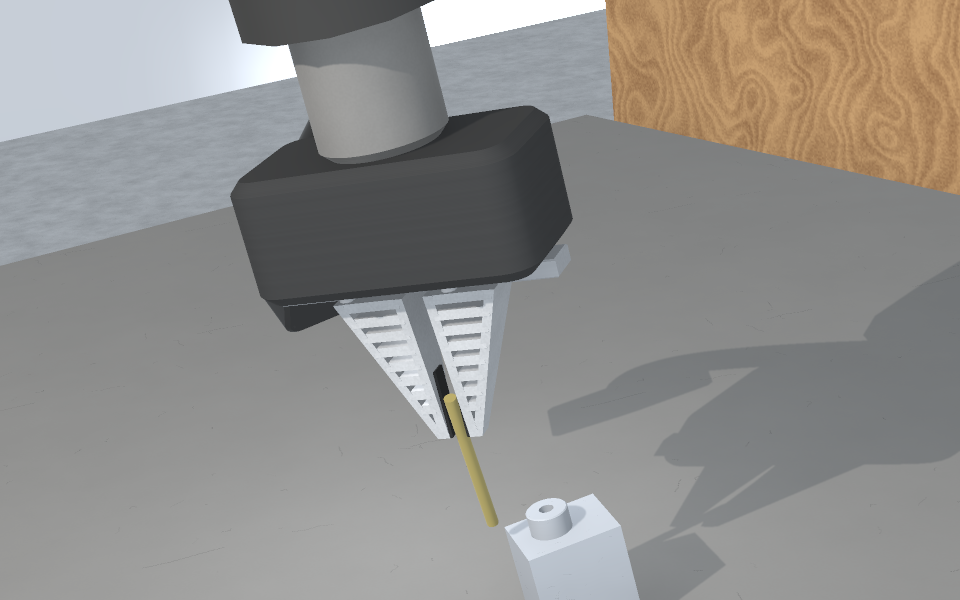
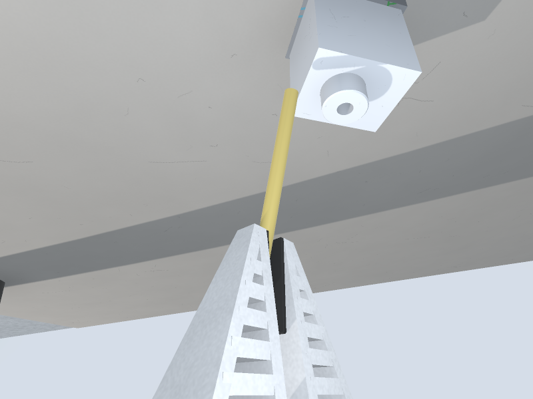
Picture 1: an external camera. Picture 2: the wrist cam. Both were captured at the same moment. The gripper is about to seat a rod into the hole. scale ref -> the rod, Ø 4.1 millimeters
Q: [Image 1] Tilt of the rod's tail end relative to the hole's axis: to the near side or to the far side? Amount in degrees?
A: 17.7 degrees to the near side
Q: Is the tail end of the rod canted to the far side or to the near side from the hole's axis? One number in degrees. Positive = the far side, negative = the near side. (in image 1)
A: -17.7
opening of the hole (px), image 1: (546, 508)
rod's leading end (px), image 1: (492, 522)
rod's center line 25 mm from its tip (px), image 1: (475, 472)
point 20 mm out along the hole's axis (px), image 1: (532, 457)
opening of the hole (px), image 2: (345, 109)
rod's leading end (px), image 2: (291, 92)
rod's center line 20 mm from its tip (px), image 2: (280, 154)
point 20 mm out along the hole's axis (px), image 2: (352, 159)
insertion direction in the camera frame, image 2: [0.03, -0.86, 0.50]
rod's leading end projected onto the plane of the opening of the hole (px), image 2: (291, 90)
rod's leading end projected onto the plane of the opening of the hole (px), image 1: (493, 524)
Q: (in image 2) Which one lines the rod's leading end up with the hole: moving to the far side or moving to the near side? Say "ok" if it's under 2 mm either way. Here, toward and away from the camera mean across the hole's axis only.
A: far side
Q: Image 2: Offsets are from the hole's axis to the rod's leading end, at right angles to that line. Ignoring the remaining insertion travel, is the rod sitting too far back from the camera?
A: No.
